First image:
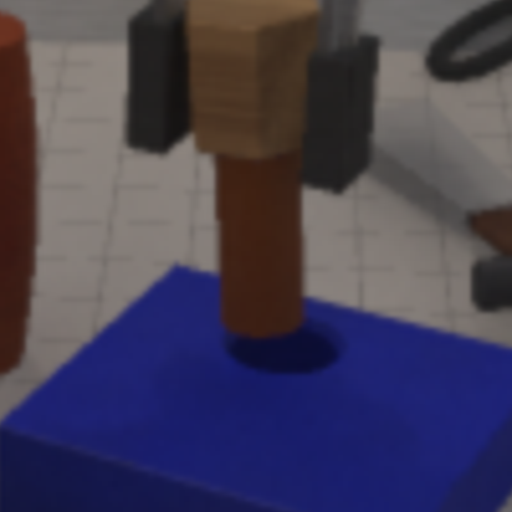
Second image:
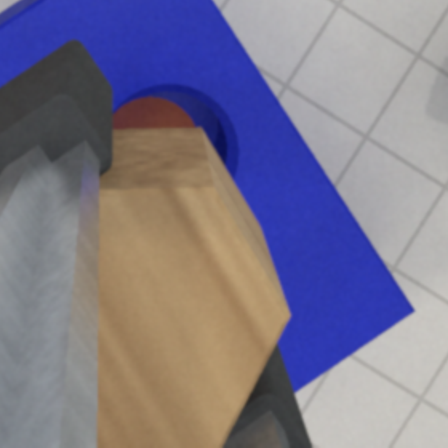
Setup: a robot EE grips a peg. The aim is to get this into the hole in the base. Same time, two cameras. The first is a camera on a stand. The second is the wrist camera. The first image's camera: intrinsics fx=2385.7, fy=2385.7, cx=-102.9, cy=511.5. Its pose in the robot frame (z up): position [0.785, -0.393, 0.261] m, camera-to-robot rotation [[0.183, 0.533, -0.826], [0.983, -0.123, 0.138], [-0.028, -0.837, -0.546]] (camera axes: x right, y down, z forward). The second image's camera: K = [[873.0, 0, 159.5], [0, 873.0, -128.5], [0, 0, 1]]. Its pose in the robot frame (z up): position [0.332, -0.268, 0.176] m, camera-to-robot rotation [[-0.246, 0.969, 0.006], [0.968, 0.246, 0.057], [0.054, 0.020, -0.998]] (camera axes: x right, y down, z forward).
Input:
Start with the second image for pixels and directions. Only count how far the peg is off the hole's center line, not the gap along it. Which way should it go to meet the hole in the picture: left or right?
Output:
Right
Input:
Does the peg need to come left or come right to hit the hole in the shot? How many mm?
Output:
Right, 2.9 mm
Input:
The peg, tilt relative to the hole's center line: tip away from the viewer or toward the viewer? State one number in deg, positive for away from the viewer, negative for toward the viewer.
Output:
5
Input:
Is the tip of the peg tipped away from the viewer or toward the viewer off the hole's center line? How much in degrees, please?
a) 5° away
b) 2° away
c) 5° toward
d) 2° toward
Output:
a
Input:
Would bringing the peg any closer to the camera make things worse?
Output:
Yes
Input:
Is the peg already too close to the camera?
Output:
Yes
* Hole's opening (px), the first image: (284, 343)
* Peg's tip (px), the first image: (263, 318)
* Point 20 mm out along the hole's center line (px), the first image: (290, 255)
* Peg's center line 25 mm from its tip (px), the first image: (258, 204)
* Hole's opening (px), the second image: (168, 154)
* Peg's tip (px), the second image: (150, 147)
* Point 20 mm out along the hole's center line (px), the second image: (176, 198)
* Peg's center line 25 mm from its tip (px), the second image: (148, 191)
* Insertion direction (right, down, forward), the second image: [-0.05, -0.02, 1.00]
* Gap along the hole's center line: 5.2 mm
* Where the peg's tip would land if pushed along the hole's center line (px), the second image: (149, 137)
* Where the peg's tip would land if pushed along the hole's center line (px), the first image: (261, 340)
